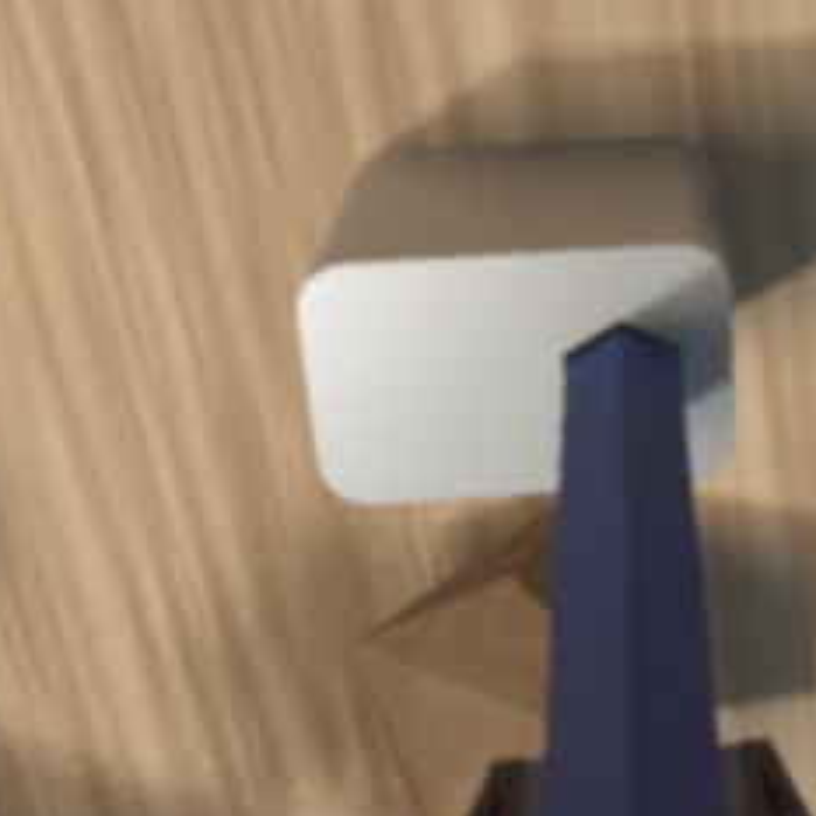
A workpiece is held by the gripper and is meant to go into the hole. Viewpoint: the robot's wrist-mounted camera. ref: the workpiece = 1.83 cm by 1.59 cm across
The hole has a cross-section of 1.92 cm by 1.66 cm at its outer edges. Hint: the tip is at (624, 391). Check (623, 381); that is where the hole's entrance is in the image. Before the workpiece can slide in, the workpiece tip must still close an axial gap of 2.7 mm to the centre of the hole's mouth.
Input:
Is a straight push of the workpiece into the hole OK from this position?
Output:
Yes. It's lined up and straight, so push it straight in.
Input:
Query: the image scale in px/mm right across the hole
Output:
7.2
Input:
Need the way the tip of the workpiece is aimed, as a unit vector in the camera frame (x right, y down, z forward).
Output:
[-0.08, -0.34, 0.94]
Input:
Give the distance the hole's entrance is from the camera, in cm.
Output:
22.1 cm
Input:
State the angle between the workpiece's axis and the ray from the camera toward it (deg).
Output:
27°
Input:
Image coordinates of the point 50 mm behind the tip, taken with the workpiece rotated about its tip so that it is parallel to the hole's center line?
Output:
(629, 607)
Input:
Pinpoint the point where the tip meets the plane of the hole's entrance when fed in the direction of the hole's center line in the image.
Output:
(624, 381)
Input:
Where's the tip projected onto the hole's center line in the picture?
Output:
(623, 390)
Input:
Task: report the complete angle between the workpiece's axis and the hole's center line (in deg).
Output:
0°
